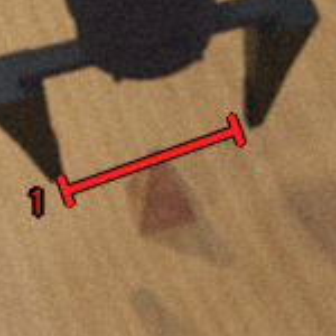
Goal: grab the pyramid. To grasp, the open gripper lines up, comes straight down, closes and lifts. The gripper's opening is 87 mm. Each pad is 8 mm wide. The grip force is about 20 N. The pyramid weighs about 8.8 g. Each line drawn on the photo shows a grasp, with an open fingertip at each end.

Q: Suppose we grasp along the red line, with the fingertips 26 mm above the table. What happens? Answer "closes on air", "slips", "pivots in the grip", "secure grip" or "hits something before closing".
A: secure grip
